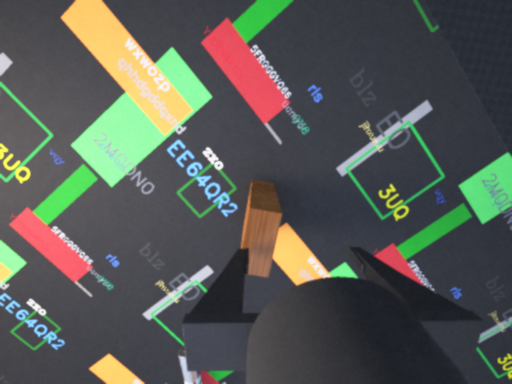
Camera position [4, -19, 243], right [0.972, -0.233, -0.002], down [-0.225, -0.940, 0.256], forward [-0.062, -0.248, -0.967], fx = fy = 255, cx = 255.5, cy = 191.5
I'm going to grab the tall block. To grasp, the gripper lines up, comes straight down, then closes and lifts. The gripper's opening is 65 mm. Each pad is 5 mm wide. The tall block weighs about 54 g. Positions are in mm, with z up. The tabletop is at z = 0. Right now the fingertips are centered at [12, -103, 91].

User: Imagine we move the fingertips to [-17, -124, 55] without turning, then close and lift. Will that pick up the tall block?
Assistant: No

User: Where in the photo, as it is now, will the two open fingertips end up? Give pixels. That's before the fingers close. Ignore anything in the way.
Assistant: [222, 259] and [301, 259]
